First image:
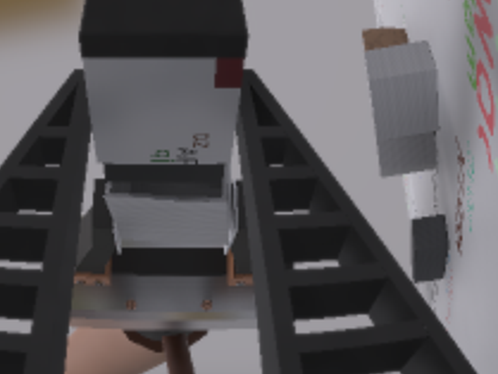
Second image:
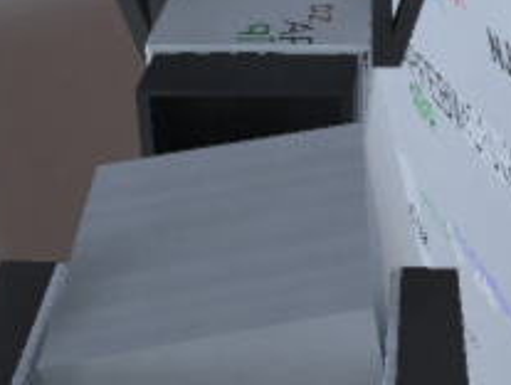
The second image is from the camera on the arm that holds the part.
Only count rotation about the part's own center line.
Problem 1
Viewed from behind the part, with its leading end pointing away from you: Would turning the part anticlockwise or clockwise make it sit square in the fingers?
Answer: clockwise

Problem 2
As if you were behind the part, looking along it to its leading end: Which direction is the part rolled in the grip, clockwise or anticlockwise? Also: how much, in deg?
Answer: anticlockwise, 7°
